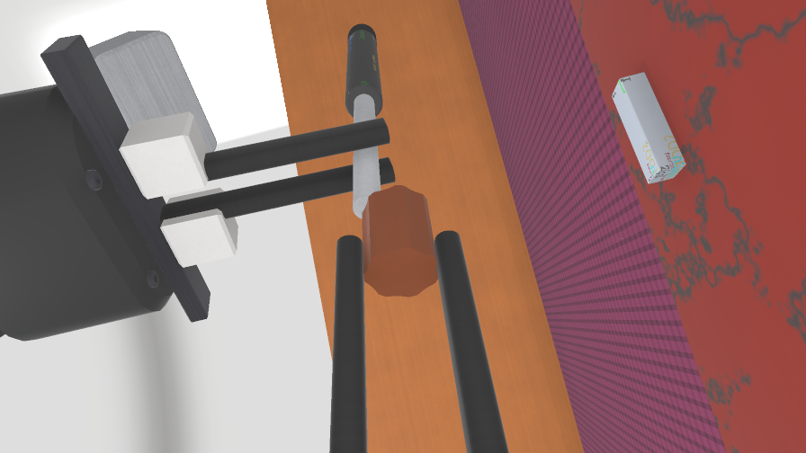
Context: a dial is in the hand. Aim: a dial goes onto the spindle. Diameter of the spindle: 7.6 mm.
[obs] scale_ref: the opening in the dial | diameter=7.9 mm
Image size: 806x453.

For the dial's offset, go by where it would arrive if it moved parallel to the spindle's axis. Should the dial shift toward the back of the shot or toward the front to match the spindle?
Toward the front

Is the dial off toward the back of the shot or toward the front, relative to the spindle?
Toward the back

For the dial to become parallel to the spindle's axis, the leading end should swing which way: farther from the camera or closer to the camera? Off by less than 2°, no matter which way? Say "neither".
farther

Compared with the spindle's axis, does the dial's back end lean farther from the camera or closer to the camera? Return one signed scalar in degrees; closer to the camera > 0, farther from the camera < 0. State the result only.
-7
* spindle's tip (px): (367,208)
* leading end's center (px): (395,210)
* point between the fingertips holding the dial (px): (398,247)
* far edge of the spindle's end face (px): (368,219)
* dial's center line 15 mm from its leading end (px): (399,253)
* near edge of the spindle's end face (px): (366,195)
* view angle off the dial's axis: 42°
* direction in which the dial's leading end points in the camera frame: [-0.07, -0.69, 0.72]
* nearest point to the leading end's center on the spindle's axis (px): (367,210)
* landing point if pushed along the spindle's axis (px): (395,208)
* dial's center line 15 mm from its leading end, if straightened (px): (399,247)
